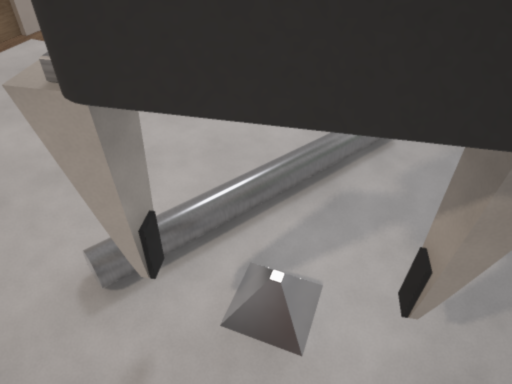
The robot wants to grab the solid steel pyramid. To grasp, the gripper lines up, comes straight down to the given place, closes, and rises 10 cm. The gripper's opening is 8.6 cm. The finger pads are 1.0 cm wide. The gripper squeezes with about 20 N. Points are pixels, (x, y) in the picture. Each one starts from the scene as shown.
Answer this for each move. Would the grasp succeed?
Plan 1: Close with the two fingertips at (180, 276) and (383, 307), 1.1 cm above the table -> No
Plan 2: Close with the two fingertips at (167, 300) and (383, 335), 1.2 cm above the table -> No
